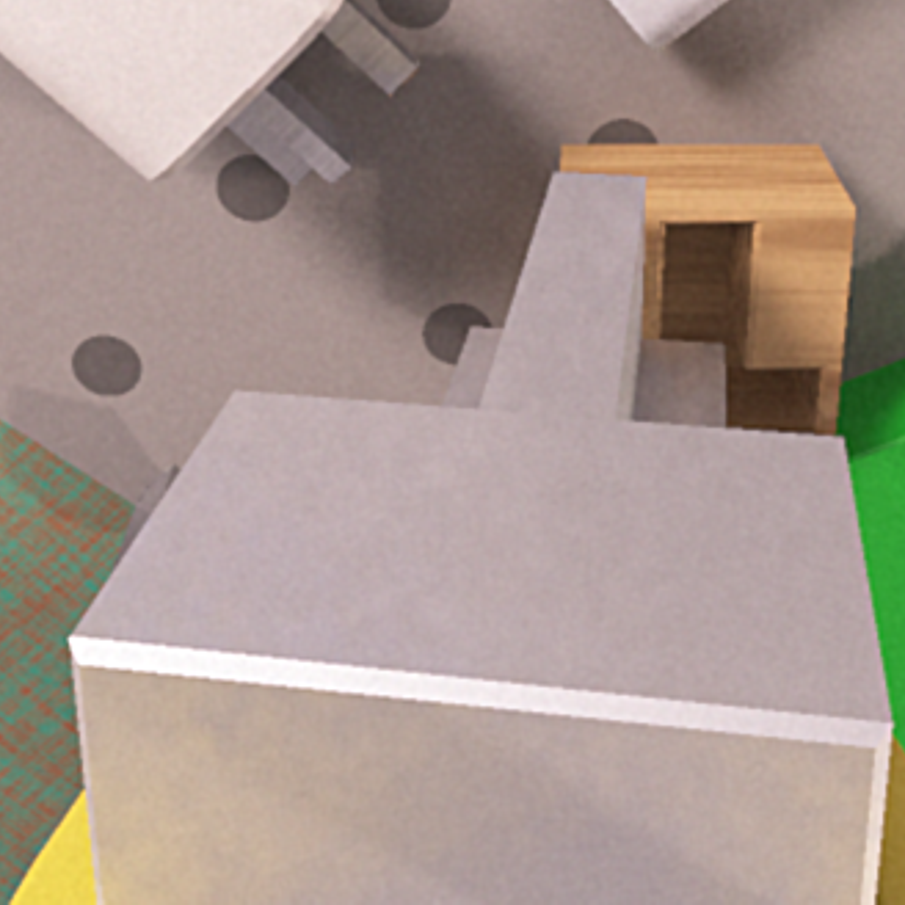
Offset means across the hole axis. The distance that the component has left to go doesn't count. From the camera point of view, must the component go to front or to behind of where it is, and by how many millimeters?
To behind, 16.6 mm

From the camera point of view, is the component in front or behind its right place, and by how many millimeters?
In front, 16.6 mm

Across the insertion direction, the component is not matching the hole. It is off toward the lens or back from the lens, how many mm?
Toward the lens, 16.6 mm.

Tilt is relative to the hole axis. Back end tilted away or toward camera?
toward

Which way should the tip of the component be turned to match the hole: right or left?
Left

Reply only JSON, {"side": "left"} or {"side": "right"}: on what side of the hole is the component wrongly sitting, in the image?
{"side": "left"}

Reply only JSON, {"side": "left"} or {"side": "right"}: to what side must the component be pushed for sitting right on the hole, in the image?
{"side": "right"}
